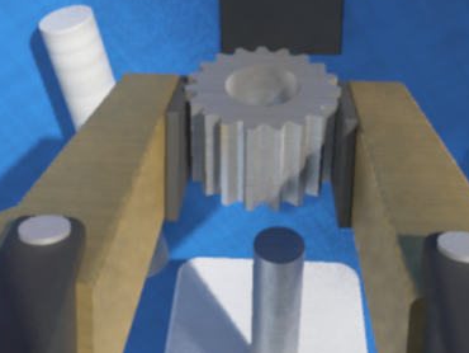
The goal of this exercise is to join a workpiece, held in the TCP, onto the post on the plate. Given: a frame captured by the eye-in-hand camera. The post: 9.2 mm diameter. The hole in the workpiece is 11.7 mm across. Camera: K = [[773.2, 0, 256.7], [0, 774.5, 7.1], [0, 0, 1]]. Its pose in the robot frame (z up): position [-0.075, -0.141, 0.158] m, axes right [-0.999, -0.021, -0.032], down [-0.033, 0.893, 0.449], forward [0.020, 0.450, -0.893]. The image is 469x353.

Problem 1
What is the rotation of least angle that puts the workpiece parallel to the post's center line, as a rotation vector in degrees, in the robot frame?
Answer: [0, 0, 0]

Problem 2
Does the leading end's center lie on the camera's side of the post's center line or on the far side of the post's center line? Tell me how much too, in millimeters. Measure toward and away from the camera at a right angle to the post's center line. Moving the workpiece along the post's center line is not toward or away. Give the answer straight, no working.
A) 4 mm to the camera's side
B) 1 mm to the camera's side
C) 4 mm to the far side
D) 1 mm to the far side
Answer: B

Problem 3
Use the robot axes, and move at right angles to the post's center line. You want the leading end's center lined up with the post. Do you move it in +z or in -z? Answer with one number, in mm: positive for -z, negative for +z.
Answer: 1

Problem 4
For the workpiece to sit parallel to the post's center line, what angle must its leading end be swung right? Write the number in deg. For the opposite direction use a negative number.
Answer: 0

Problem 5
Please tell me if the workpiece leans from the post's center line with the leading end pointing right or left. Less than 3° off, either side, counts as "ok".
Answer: ok

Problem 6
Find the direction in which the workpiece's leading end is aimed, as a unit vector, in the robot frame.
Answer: [0.00, 1.00, 0.01]

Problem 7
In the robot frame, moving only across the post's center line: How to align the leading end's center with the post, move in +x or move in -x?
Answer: -x
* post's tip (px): (279, 244)
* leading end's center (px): (261, 161)
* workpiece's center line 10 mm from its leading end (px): (262, 110)
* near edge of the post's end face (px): (278, 264)
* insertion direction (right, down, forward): [-0.02, 0.89, 0.45]
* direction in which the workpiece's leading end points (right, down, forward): [-0.02, 0.90, 0.44]
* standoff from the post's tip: 19 mm
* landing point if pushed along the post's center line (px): (258, 249)
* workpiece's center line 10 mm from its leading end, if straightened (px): (262, 110)
